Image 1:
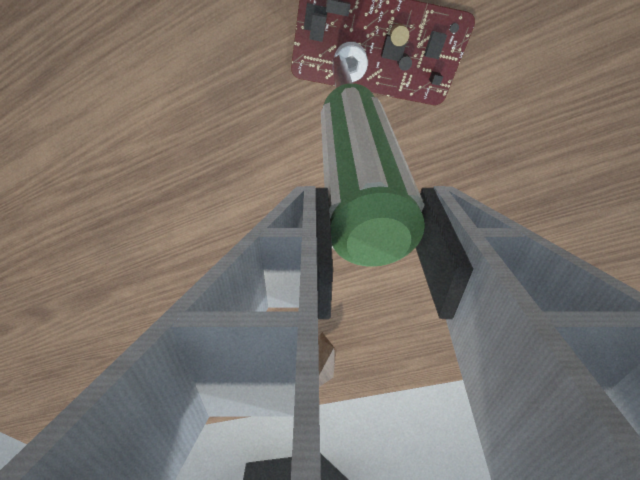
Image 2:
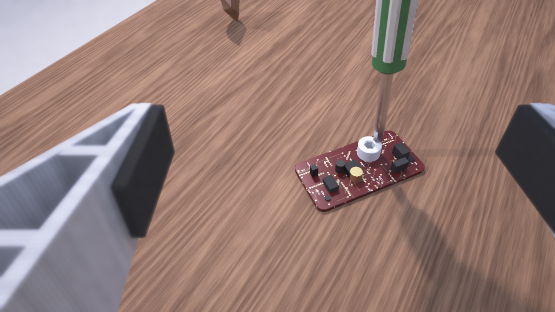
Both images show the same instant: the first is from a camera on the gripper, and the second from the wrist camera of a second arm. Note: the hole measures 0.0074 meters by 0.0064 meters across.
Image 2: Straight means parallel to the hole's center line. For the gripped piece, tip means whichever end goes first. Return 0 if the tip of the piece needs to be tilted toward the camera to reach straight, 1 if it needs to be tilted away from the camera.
0
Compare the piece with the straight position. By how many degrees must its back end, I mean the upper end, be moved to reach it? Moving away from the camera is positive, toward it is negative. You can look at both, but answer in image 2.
+2°
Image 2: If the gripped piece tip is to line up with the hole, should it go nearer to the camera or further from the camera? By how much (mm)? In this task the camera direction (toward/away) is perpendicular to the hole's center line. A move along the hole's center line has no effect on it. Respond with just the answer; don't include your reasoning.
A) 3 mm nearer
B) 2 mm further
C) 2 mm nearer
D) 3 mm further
A
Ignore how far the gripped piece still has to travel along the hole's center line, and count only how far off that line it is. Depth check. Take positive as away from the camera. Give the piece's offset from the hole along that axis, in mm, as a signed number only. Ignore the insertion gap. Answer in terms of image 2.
+3
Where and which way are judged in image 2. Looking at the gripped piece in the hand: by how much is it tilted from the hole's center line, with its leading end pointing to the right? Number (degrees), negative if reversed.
3
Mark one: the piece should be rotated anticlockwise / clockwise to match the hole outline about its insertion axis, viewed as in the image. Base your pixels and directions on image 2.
clockwise
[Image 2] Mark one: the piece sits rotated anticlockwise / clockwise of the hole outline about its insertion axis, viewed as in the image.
anticlockwise
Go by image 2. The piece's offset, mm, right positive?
4 mm
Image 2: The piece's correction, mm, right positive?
-4 mm
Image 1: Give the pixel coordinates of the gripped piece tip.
[338, 62]
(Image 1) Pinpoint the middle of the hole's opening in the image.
[350, 64]
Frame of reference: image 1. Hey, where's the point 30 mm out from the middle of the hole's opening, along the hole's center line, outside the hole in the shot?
[352, 83]
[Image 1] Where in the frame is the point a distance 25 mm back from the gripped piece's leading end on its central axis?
[342, 79]
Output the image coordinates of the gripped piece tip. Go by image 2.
[378, 139]
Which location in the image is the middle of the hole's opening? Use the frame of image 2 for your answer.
[370, 144]
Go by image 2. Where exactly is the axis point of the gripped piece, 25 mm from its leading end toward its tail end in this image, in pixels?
[382, 111]
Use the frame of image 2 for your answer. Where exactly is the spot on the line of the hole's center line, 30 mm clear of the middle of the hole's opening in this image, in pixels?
[376, 109]
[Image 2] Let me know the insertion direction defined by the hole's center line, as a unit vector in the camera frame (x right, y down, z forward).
[0.06, 0.65, 0.76]
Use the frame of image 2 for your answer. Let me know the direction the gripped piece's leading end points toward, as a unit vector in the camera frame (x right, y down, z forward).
[0.12, 0.64, 0.76]
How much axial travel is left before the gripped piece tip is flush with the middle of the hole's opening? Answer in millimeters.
2 mm
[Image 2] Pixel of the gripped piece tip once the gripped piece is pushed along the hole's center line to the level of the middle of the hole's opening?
[377, 142]
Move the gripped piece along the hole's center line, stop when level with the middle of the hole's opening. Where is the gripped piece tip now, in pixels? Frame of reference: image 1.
[338, 61]
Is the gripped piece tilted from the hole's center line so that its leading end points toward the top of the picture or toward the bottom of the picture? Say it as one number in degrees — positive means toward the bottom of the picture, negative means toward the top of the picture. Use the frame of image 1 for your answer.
-1
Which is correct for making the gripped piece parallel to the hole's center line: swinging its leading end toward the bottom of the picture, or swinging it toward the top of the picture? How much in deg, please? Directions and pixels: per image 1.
1 degree down
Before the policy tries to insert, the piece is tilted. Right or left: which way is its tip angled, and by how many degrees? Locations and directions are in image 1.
Left, 3 degrees
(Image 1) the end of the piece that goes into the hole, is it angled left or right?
left
